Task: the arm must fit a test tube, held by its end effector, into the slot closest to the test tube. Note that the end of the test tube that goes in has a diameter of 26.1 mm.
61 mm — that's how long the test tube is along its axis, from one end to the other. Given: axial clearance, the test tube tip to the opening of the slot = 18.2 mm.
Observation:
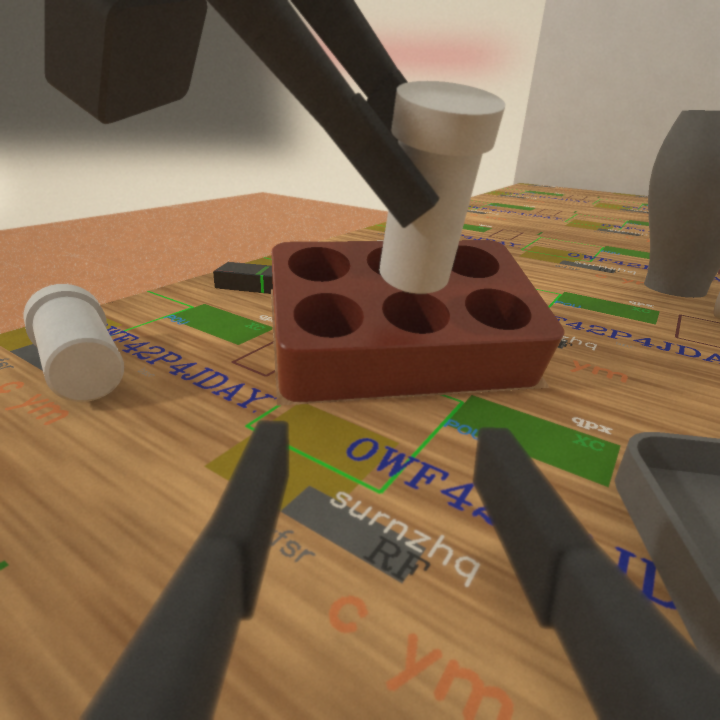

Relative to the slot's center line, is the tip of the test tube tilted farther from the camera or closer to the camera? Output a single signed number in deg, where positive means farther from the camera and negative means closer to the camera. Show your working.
If it were straight, the test tube would be seen about 57° from end-on
It's seen about 57° from end-on
Its back end leans 57 - 57 = 0°
So: 0

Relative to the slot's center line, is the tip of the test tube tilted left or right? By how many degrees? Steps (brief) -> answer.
Tip at (413, 274)
50 mm back along its center line: (442, 136)
If it were straight, that would be at (442, 136)
The difference has a component of 0.4 px right
At about 3.32 px/mm, that's 0.4 / 3.32 = 0.1 mm
Its back end leans asin(0.1 / 50) = 0° that way
So: 0°

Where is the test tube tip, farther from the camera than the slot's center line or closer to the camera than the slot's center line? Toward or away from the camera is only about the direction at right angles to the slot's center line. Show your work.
Tip at (413, 274), slot at (416, 311)
Gap along the axis ≈ 18.2 mm
Pushed straight in, it lands at (406, 312)
Its miss has a component of 3.5 px closer to the camera
Scale that way ≈ 1.52 px/mm
Offset = 3.5 / 1.52 = 2.3 mm
So: Closer

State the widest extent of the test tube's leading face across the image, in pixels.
63

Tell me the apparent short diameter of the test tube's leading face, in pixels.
34

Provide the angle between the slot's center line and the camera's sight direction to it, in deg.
53

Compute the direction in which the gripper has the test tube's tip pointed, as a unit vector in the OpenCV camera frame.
[-0.09, 0.72, 0.69]

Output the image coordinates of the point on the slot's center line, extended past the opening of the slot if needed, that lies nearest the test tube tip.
(424, 273)
